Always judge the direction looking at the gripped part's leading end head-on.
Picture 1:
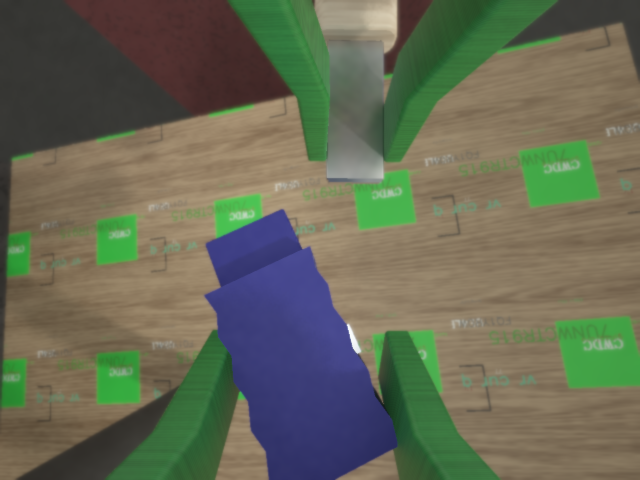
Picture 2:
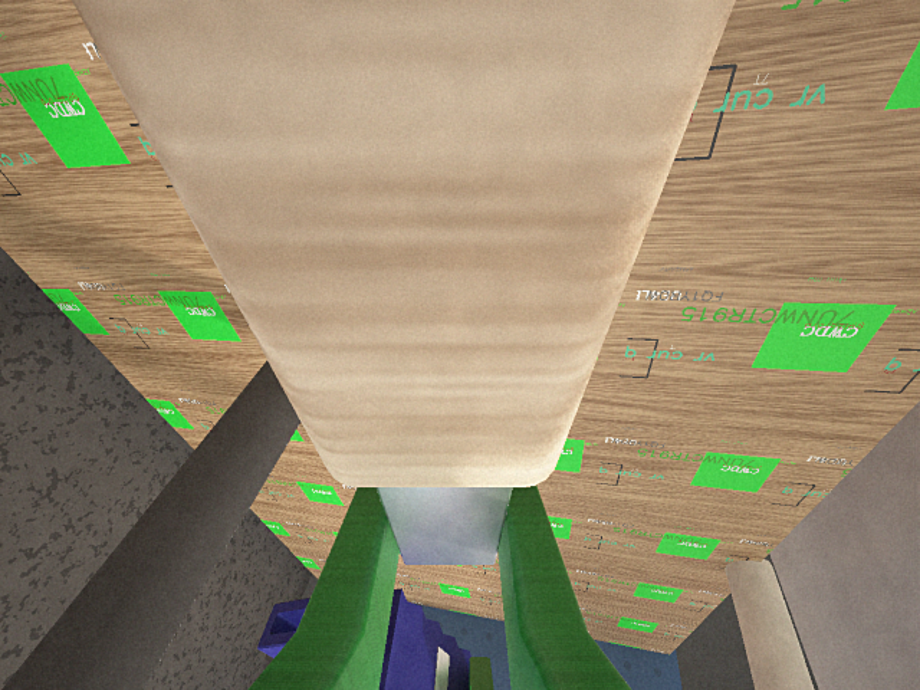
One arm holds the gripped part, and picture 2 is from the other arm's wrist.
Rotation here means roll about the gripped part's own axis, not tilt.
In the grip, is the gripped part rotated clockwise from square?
Yes
